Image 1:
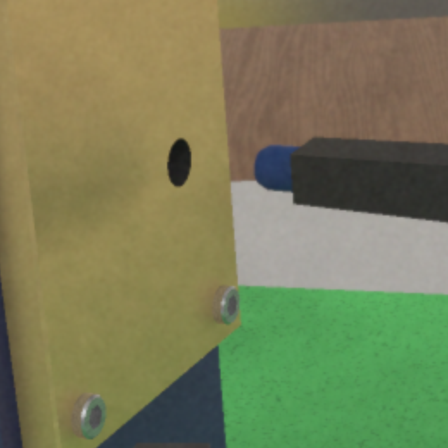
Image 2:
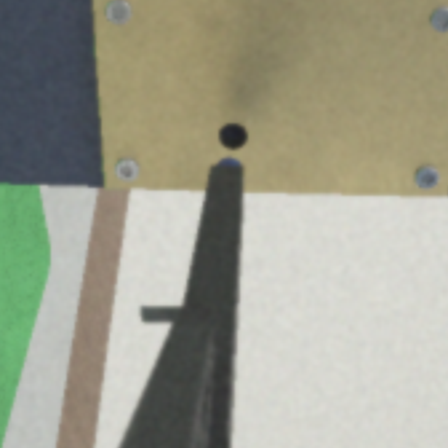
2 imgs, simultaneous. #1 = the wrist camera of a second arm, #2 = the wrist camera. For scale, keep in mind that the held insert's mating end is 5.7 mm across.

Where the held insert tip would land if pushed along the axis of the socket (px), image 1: [185, 160]
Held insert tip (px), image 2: [229, 167]
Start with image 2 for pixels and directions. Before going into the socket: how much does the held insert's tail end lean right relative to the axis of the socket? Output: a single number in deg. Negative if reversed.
0
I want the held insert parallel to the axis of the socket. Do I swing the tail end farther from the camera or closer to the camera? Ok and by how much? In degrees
0°
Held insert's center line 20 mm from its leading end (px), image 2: [222, 220]
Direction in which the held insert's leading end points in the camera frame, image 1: [-0.90, -0.10, 0.43]
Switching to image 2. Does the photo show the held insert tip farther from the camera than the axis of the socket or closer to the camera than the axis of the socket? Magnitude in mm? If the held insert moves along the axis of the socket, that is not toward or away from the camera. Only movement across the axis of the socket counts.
1.4 mm farther
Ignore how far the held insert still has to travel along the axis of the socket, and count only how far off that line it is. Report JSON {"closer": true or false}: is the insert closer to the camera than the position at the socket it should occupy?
{"closer": false}
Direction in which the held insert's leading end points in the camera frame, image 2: [0.05, -0.45, 0.89]
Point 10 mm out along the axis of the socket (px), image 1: [250, 168]
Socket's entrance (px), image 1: [179, 162]
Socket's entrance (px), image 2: [233, 136]
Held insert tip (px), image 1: [262, 166]
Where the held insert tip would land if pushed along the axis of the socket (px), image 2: [232, 142]
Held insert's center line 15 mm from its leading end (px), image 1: [375, 176]
